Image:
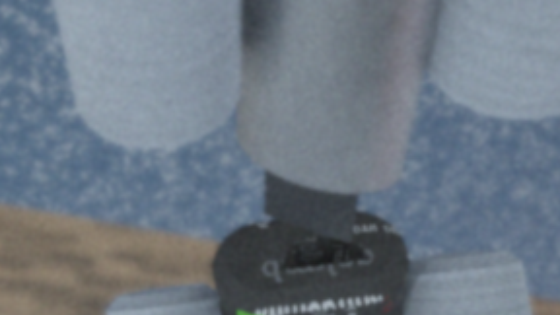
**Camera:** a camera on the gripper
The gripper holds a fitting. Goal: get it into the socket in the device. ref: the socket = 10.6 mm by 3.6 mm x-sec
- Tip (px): [311, 218]
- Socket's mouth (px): [322, 250]
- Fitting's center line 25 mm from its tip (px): [327, 44]
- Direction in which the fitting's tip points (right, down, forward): [0.05, 0.68, 0.73]
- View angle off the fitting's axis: 35°
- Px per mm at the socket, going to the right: 9.1
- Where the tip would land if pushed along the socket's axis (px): [312, 260]
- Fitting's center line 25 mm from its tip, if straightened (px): [304, 57]

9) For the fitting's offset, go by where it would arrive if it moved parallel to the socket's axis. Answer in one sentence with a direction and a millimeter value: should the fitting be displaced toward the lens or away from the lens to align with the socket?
It should be displaced 1.2 mm away from the lens.

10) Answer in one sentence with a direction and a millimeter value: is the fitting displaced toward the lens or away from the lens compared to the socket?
It is displaced 1.2 mm toward the lens.

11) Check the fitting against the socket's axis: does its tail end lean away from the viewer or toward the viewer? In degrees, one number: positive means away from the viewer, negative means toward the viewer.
+3

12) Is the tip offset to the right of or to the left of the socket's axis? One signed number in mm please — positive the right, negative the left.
-1.1

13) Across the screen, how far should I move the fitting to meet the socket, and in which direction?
1.1 mm to the right

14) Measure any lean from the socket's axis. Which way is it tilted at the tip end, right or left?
left

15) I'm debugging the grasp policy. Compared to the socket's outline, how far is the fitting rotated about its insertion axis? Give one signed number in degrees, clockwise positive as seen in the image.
27°
